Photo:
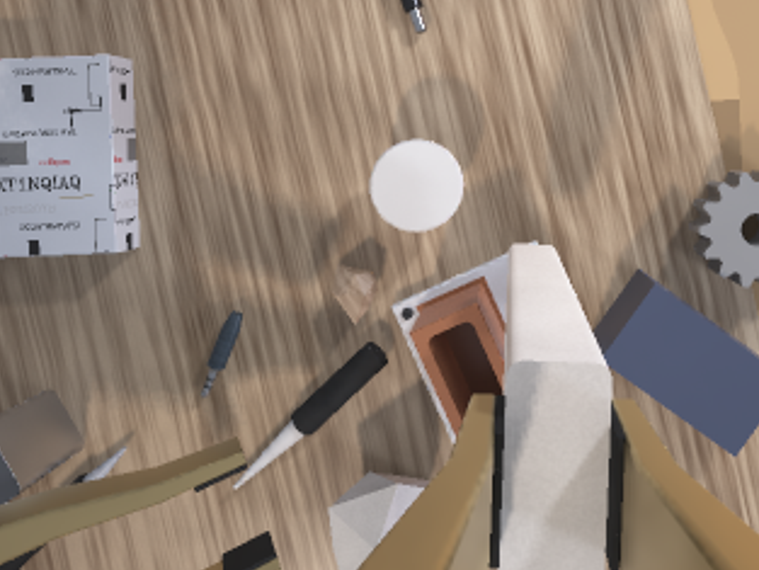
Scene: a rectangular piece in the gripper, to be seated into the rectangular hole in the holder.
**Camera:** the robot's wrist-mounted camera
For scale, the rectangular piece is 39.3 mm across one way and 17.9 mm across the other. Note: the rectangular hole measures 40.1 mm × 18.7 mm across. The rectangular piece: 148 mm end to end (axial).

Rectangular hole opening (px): (469, 377)
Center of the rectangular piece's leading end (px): (530, 296)
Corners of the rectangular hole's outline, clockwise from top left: (425, 339), (470, 319), (514, 415), (468, 436)
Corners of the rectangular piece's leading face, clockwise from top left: (508, 243), (556, 245), (552, 350), (504, 348)
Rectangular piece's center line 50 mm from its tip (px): (535, 330)
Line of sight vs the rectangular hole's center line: 17.9°
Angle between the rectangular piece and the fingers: 0.0°

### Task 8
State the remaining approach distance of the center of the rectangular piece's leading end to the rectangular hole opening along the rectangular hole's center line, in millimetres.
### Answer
Hard to tell from this far: about 0 to 14 mm. A closer look would settle it.
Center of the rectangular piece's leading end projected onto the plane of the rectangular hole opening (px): (530, 294)
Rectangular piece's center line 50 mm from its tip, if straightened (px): (535, 330)

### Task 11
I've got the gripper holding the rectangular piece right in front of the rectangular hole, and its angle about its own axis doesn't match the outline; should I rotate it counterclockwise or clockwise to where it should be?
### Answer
Rotate it 26.4° counterclockwise.

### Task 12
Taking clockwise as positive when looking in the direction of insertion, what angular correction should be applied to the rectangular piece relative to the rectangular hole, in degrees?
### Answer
-26.4°

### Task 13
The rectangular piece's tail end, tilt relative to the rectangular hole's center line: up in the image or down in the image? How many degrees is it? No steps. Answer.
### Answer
0.0°

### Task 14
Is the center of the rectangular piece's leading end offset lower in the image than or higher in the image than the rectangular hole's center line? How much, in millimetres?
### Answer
Higher, 31.2 mm

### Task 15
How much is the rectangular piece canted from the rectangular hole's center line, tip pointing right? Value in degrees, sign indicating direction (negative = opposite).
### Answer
0.0

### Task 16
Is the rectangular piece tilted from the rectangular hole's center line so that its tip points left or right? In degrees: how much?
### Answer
0.0°

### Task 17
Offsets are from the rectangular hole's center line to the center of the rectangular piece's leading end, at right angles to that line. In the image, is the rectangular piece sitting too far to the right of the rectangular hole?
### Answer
Yes

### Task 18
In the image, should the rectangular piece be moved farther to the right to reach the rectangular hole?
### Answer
No
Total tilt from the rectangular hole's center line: 0.0°
